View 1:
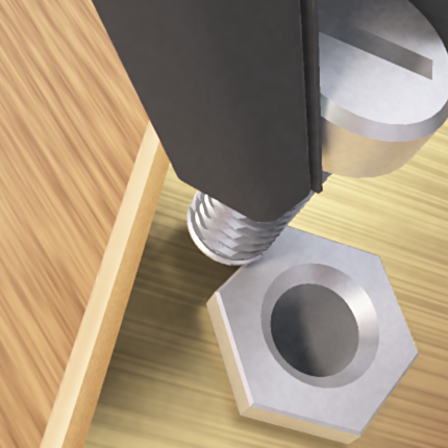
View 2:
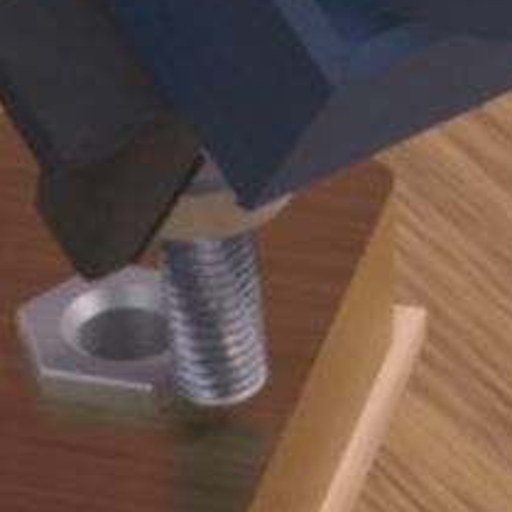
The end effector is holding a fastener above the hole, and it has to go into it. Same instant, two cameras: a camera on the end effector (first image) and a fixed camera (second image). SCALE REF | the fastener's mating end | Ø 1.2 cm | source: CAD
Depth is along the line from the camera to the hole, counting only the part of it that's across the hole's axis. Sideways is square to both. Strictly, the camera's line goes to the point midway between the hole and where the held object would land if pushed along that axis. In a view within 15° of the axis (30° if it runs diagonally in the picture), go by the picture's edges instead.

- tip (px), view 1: (228,225)
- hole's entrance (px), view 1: (321,323)
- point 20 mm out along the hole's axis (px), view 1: (390,258)
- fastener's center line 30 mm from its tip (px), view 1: (330,90)
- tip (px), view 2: (219,376)
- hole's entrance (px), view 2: (125,322)
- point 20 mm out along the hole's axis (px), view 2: (121,192)
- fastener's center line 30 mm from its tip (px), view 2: (201,185)
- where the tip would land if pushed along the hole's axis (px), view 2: (219,380)
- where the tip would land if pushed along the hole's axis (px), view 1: (227,228)

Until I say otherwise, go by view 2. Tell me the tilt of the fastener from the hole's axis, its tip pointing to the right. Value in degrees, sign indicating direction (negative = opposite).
3

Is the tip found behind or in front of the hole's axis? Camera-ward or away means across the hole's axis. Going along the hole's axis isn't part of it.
in front

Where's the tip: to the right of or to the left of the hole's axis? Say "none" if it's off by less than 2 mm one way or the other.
right

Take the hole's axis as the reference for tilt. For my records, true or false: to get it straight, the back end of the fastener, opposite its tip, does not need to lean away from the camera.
False

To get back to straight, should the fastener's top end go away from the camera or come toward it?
Away

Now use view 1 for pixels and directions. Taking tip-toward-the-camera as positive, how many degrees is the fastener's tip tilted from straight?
5 degrees

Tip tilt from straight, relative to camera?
5° toward the camera.
